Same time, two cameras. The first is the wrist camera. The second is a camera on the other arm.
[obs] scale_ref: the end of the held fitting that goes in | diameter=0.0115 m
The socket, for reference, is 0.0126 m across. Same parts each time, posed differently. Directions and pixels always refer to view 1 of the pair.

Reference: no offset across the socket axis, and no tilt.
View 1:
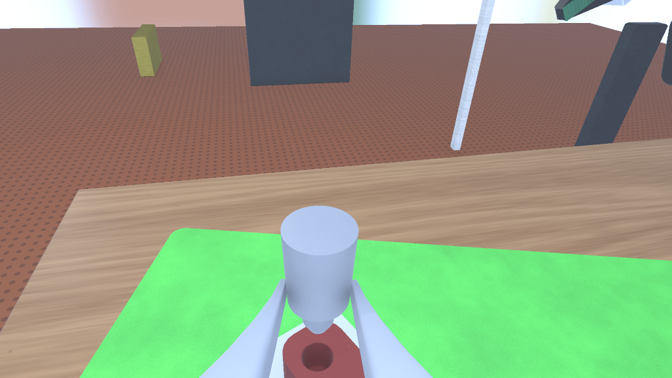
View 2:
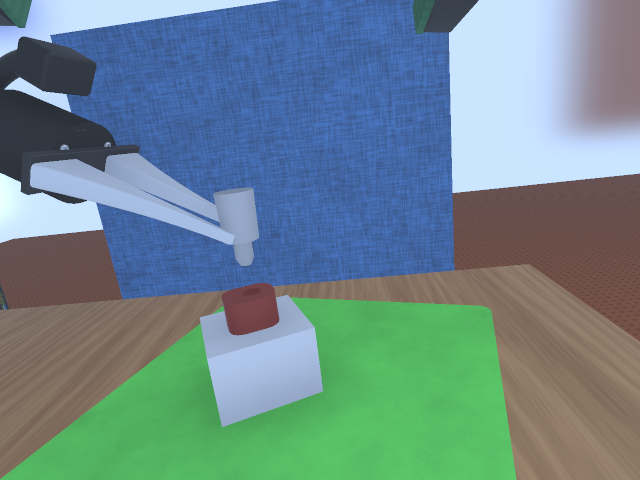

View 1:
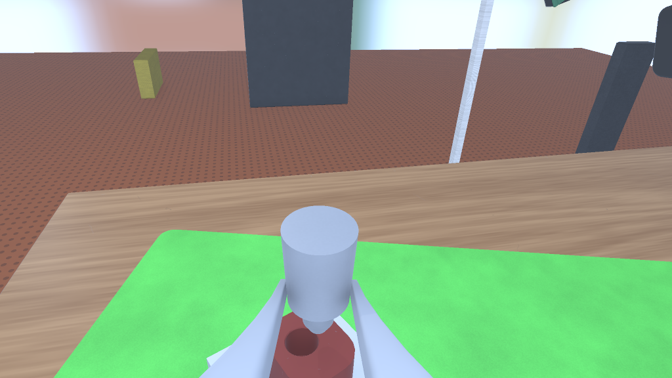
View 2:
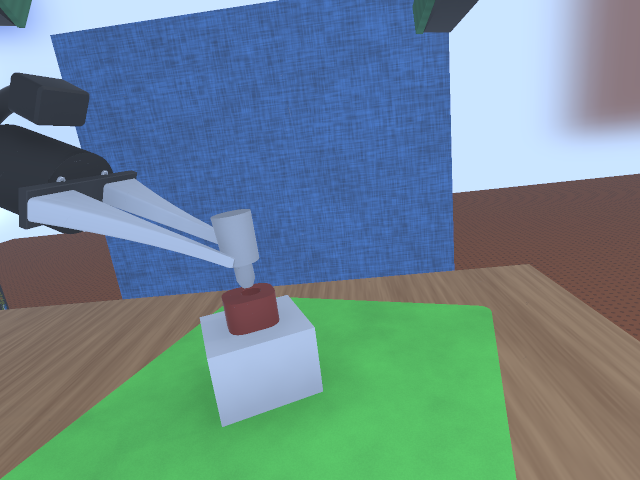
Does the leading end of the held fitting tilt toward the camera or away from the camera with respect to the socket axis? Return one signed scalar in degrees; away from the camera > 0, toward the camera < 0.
3

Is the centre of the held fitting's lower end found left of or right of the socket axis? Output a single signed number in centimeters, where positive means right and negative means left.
0.60

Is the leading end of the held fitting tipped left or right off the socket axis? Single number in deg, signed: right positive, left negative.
0

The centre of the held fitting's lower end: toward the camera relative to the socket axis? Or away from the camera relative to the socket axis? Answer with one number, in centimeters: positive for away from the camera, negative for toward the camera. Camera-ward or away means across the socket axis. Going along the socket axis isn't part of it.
0.15
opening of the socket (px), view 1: (301, 341)
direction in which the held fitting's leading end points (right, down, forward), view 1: [-0.04, 0.83, 0.55]

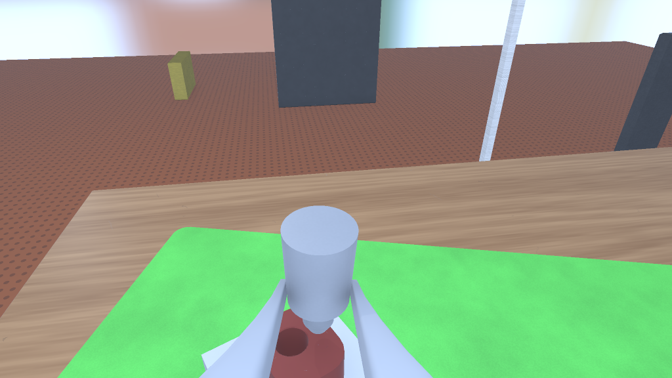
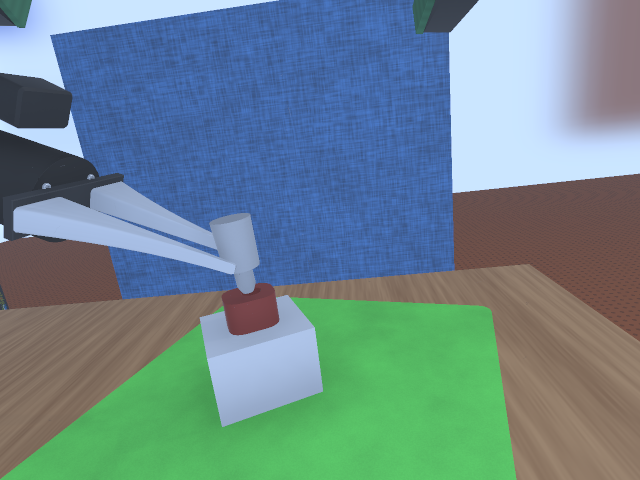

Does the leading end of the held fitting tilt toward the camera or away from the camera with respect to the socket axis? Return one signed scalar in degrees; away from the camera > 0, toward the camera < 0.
3

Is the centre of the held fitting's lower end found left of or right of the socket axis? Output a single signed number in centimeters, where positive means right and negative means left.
1.02

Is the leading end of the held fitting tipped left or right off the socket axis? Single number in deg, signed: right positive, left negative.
-2

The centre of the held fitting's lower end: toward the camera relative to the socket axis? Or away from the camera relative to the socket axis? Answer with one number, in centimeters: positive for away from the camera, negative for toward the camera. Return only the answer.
0.20
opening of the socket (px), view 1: (291, 341)
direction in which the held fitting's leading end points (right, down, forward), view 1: [-0.04, 0.83, 0.55]

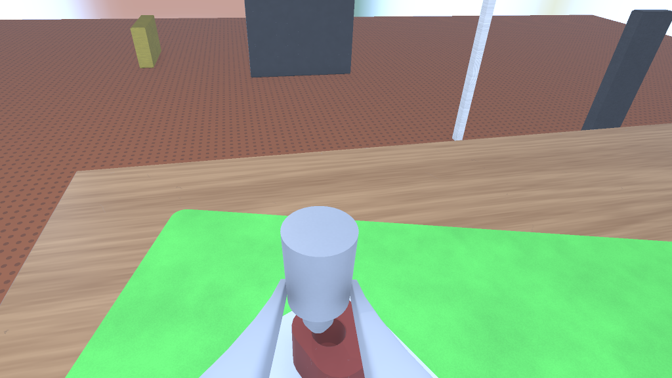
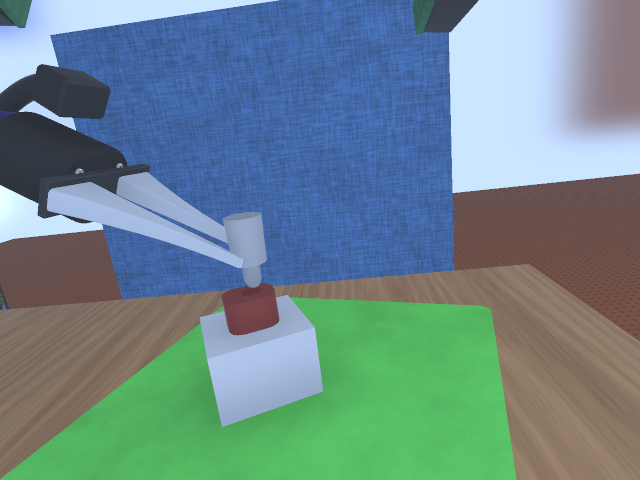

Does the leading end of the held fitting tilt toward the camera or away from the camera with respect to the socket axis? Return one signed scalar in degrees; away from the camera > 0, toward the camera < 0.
0

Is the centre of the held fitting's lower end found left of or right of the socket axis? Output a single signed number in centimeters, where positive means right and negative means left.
-0.42

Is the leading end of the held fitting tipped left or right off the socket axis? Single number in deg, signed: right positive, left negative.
0

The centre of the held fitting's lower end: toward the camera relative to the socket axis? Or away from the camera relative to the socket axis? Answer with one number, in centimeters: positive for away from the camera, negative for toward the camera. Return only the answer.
0.07
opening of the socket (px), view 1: (329, 331)
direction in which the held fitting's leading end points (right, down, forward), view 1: [-0.04, 0.82, 0.56]

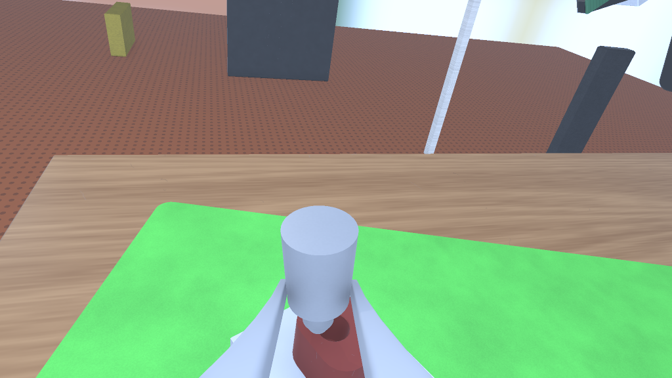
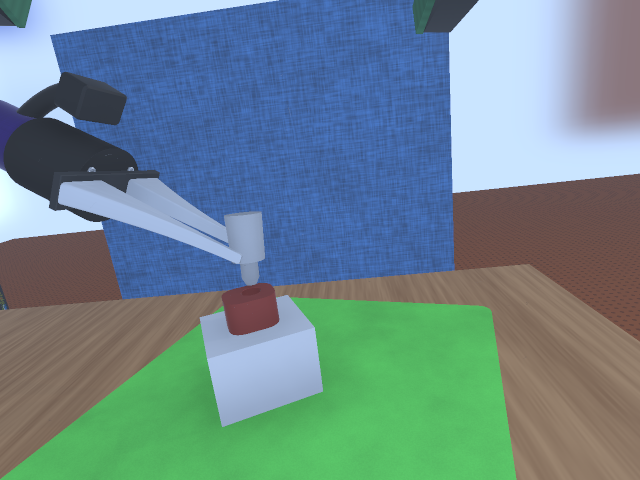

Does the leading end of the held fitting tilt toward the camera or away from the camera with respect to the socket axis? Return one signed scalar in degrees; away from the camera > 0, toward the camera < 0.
1

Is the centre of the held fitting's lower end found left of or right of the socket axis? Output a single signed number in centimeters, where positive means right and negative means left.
-0.58

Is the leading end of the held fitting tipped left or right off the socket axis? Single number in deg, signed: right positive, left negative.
6

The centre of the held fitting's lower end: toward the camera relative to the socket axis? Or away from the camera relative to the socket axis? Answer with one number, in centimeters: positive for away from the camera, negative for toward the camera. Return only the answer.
-0.33
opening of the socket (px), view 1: (333, 326)
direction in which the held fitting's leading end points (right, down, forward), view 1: [-0.04, 0.83, 0.55]

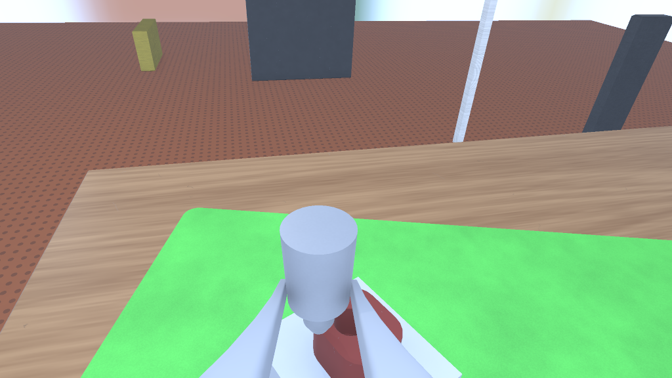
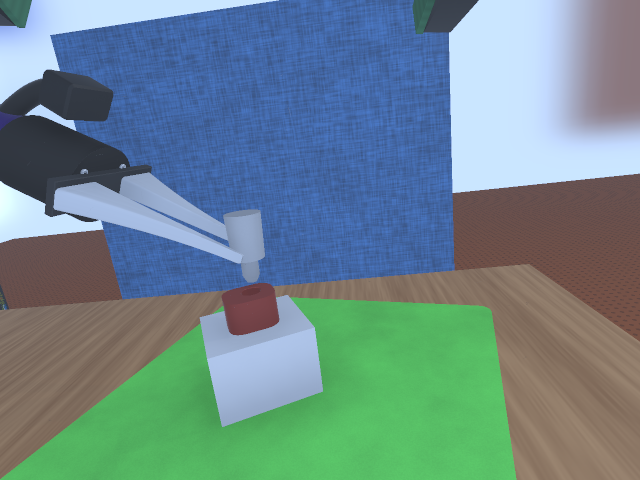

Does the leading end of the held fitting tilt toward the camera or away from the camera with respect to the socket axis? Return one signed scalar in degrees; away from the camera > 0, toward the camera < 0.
-1

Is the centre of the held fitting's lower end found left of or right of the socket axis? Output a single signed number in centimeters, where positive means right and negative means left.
-1.18

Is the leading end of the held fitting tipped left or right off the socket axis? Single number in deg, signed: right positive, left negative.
1

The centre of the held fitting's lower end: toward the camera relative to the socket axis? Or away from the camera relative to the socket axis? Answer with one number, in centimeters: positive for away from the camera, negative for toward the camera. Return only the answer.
-0.51
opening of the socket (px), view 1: (350, 321)
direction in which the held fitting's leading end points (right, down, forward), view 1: [-0.02, 0.84, 0.55]
